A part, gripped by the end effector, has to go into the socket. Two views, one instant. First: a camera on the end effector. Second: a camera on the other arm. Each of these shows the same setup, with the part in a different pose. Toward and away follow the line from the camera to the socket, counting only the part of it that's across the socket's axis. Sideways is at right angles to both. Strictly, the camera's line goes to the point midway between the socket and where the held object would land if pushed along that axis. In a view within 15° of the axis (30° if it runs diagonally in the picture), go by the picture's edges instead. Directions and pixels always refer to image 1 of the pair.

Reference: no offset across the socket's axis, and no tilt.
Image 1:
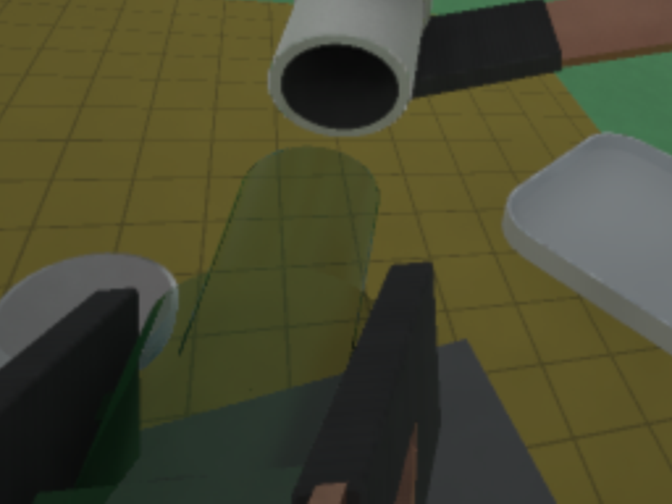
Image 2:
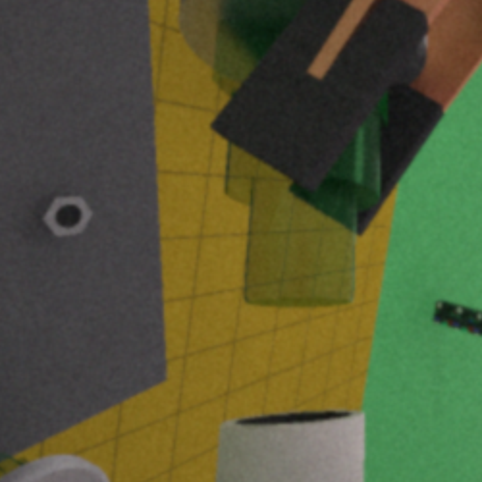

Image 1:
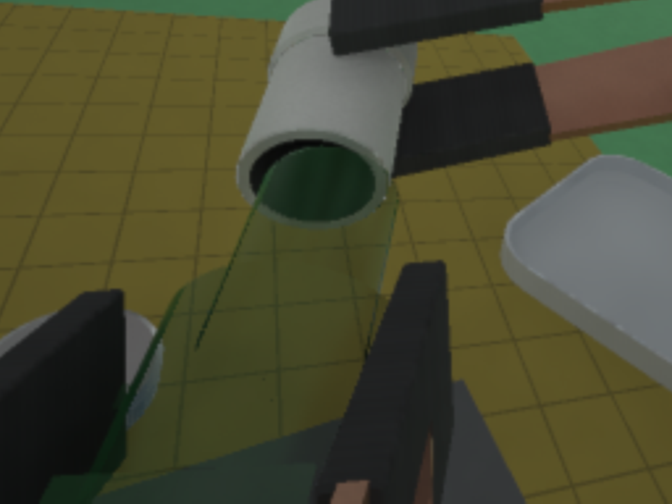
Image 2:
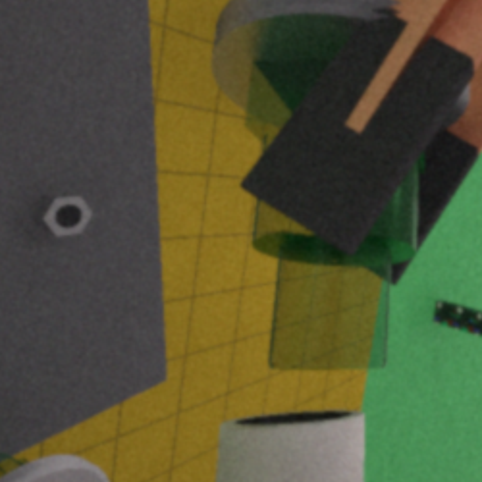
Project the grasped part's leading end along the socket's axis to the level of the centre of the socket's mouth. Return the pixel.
[343, 146]

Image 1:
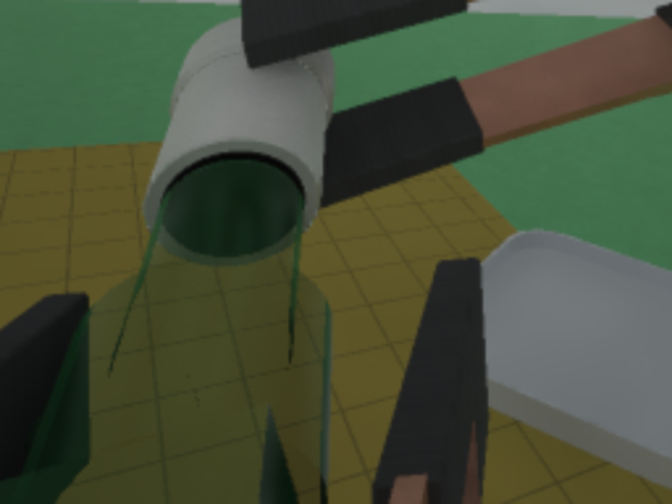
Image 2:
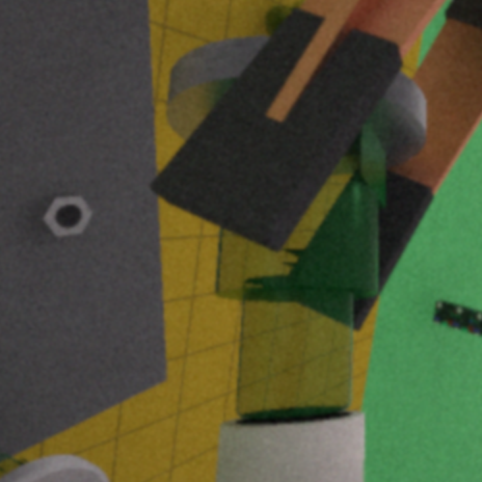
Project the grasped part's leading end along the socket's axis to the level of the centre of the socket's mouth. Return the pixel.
[234, 206]

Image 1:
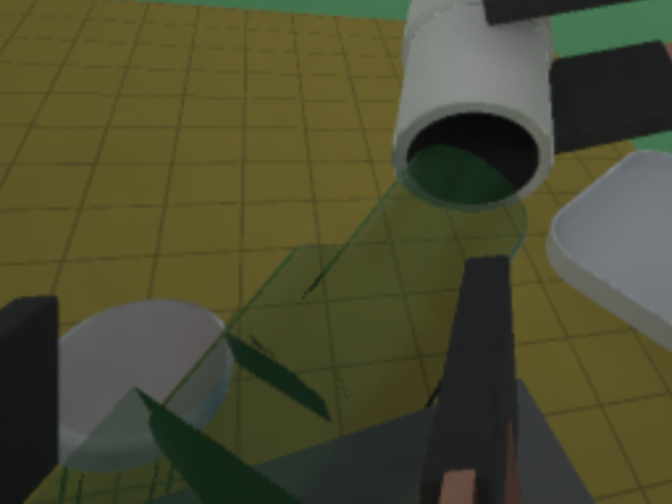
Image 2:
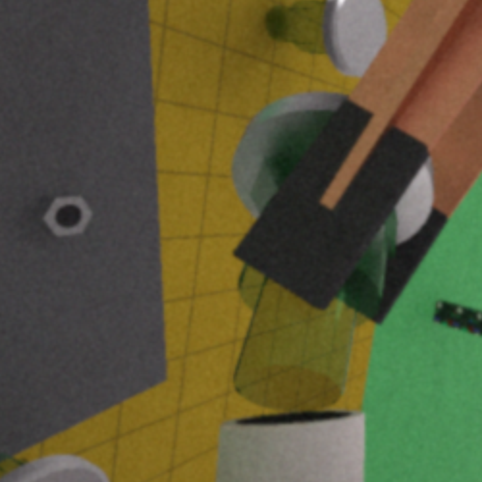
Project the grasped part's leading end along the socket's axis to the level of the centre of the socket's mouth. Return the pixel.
[471, 167]

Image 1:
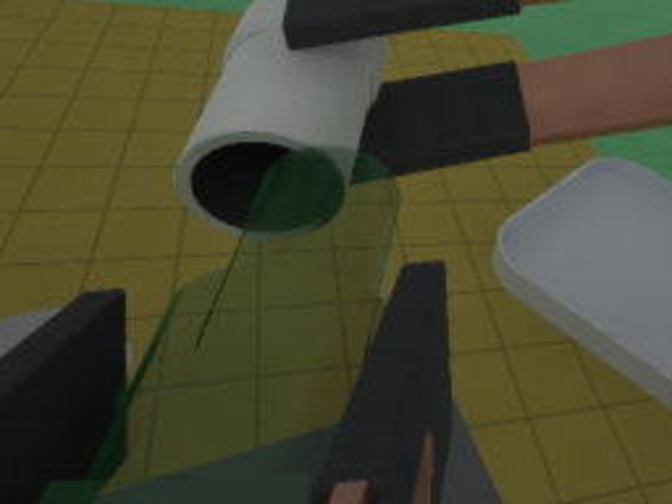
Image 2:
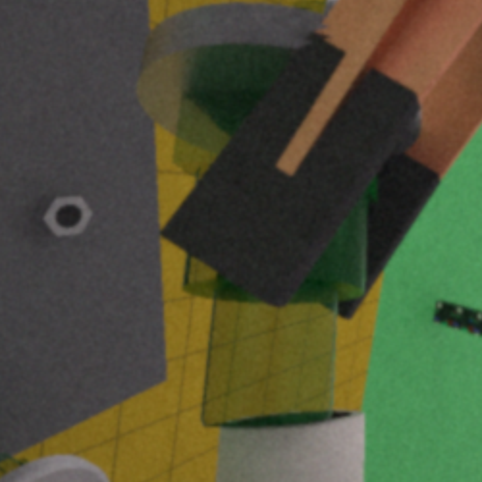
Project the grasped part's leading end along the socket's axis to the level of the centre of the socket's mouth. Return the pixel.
[335, 186]
